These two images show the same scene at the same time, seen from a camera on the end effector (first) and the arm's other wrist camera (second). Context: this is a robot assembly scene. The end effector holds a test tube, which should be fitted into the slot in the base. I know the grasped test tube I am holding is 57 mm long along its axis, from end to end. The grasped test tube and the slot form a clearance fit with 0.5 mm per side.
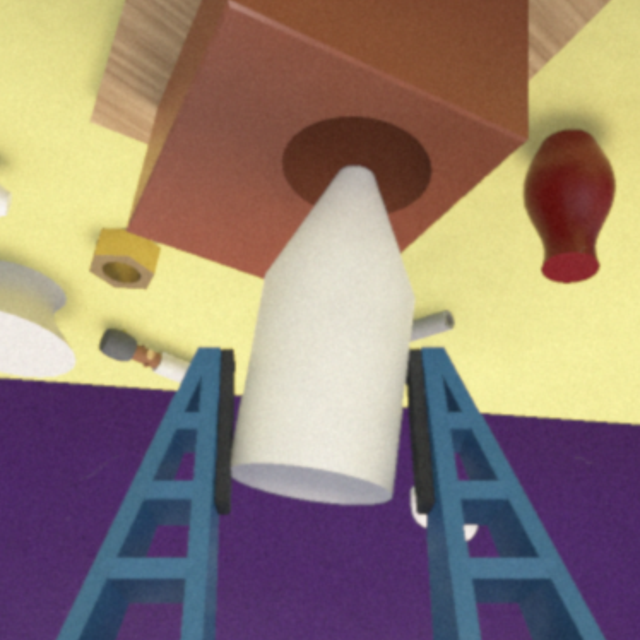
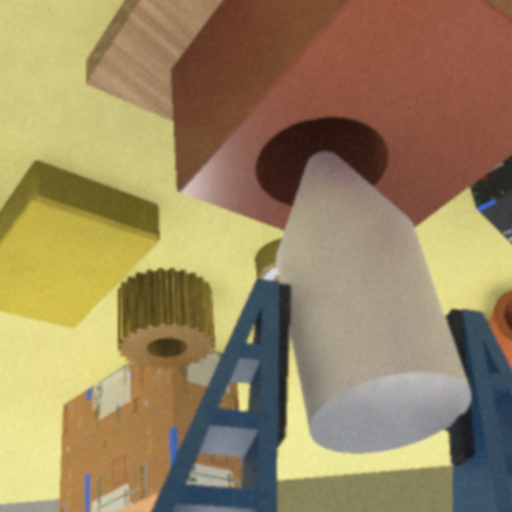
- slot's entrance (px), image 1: (355, 171)
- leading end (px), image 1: (356, 177)
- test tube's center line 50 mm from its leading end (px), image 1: (315, 444)
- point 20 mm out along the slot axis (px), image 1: (344, 265)
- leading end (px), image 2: (323, 164)
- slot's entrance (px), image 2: (322, 166)
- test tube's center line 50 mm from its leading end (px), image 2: (380, 379)
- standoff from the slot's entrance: 0.4 mm
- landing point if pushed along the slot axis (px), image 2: (323, 162)
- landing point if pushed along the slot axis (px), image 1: (356, 175)

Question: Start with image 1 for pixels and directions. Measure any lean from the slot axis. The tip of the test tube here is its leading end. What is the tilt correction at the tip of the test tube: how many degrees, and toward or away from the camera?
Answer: 6° away from the camera

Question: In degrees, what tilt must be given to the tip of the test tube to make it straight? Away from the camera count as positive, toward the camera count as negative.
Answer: +6°

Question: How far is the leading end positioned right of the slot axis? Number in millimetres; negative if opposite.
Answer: 0.2

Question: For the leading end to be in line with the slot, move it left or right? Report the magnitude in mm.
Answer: left, 0.2 mm

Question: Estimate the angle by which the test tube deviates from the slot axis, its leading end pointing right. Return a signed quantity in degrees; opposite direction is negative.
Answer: 2

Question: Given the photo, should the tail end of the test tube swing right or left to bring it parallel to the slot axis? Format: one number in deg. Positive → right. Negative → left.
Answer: 2
